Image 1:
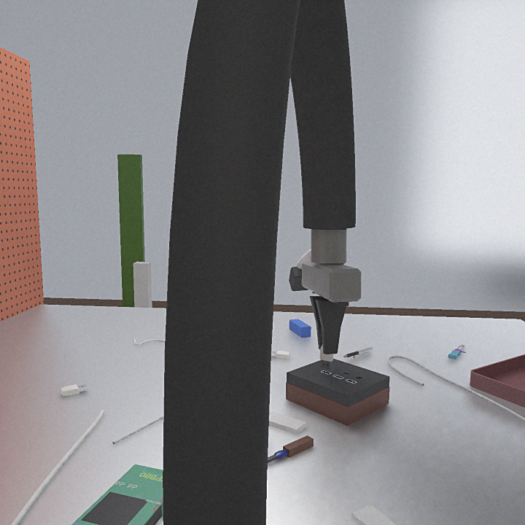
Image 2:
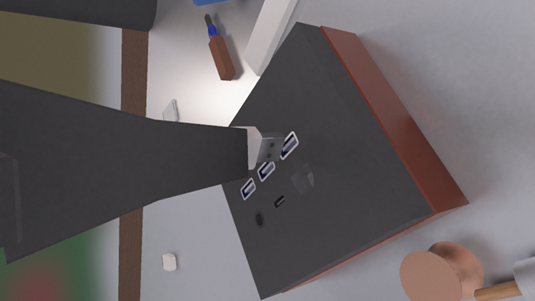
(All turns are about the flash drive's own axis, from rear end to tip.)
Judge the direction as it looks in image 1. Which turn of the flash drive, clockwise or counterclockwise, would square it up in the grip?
counterclockwise
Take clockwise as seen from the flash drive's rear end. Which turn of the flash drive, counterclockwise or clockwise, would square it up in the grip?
counterclockwise
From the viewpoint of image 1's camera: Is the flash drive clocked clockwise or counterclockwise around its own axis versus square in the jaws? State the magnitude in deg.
clockwise, 32°
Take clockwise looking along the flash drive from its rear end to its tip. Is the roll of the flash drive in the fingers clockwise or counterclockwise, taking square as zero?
clockwise
